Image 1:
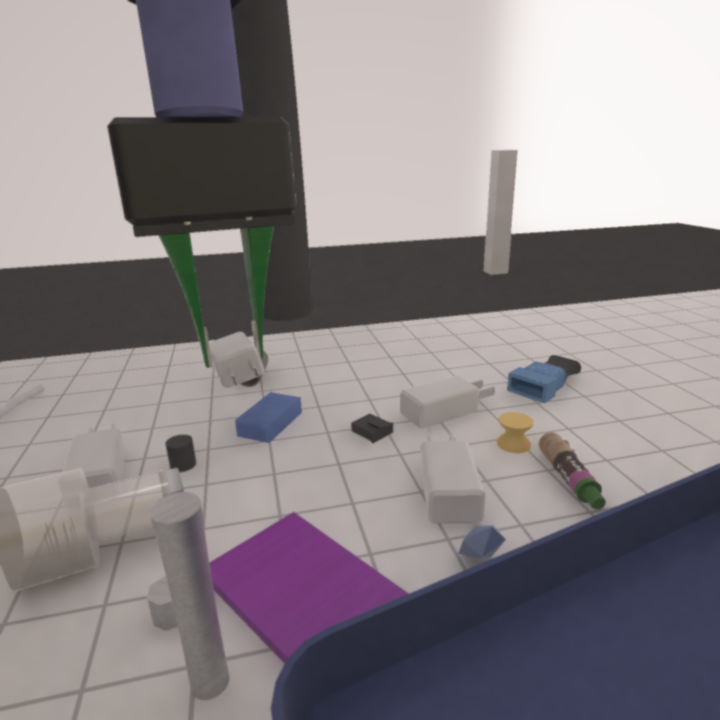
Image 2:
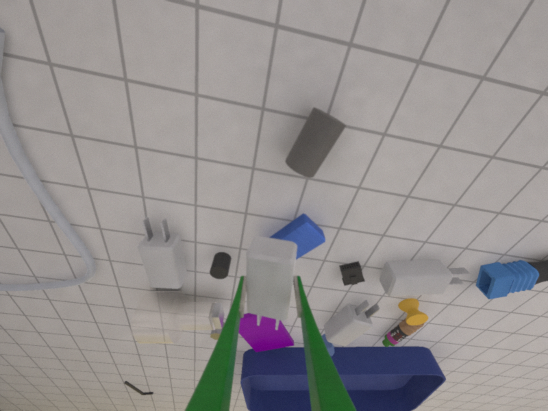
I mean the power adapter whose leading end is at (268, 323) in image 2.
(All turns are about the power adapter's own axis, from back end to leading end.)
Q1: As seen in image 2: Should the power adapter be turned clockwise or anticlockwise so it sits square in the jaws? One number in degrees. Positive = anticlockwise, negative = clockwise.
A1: 12
